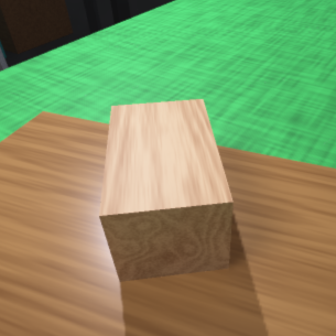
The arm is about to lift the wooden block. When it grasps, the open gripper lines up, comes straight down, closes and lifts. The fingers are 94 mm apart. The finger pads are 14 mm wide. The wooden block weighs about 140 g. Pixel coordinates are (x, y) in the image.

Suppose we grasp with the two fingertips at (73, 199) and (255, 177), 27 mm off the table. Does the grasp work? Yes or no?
Yes
